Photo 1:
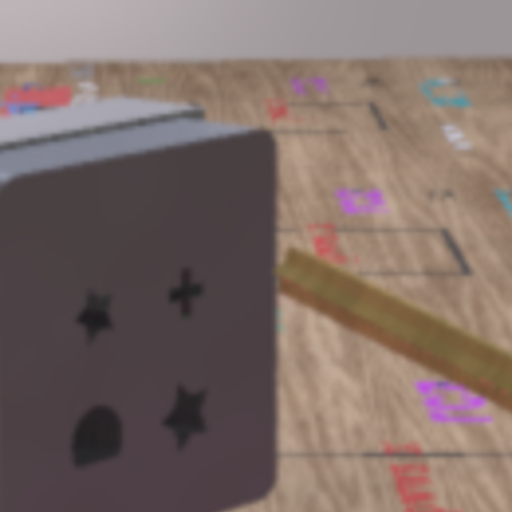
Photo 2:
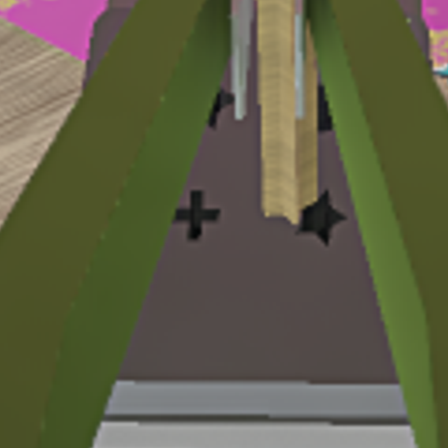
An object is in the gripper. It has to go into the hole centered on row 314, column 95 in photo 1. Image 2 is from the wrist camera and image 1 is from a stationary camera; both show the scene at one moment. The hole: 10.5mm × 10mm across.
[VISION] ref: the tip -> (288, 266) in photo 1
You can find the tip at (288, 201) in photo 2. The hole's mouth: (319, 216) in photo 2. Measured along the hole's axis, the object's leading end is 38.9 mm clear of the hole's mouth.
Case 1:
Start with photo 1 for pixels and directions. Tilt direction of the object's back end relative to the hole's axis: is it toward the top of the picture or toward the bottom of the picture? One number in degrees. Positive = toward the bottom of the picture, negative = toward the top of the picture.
+15
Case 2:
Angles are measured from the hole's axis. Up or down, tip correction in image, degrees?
Down 15°
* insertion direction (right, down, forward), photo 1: [-0.72, -0.13, 0.68]
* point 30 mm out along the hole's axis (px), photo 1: (224, 340)
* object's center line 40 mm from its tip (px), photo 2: (284, 11)
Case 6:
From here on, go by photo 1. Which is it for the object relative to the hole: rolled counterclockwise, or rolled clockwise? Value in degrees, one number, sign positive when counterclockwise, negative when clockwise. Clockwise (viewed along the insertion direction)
0
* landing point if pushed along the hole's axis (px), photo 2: (285, 289)
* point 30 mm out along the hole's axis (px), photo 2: (325, 146)
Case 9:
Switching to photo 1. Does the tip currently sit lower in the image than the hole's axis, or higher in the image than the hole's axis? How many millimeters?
higher, 14 mm
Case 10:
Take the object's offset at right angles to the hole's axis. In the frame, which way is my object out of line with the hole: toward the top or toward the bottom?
top
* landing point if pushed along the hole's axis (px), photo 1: (119, 237)
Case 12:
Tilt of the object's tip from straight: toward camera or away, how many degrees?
Toward, 7°
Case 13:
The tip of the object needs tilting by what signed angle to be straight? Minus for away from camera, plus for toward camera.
-7°
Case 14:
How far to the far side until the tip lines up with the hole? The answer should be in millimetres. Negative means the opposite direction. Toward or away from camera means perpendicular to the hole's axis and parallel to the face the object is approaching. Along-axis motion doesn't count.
-2
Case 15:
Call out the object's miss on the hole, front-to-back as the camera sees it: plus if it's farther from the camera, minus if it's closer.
+2 mm
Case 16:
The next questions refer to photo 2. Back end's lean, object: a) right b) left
b
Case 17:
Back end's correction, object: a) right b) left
a
